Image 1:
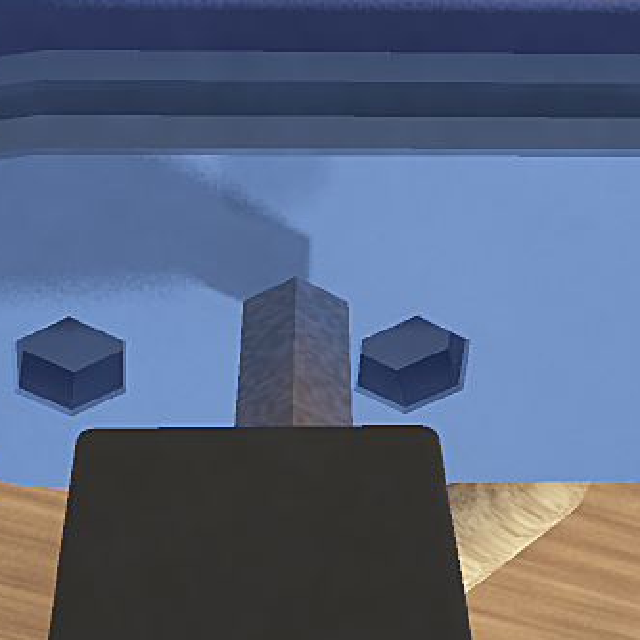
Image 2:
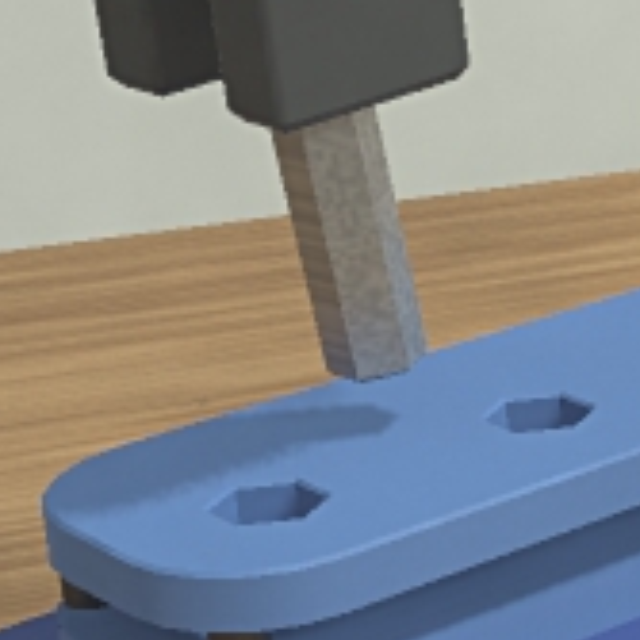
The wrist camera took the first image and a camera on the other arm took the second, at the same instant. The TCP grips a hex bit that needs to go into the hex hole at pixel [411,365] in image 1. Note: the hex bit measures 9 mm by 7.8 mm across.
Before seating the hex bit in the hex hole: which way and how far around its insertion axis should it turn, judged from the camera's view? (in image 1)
clockwise 3°
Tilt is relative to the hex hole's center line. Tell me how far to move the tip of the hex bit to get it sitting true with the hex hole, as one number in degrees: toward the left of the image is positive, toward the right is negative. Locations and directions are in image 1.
5°
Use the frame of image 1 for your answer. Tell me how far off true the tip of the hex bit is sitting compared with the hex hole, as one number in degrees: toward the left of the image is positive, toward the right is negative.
-5°
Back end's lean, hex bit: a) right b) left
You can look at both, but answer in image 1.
b
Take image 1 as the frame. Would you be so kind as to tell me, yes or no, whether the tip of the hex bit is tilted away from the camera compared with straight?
Yes
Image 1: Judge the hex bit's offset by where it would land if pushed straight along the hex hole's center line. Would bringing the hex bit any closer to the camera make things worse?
Yes
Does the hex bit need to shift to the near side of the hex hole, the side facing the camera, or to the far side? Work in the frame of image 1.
far
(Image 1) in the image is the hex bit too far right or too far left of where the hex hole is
too far left
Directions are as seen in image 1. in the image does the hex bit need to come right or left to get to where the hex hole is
right
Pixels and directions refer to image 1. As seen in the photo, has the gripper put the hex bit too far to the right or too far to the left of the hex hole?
It has put it too far to the left.
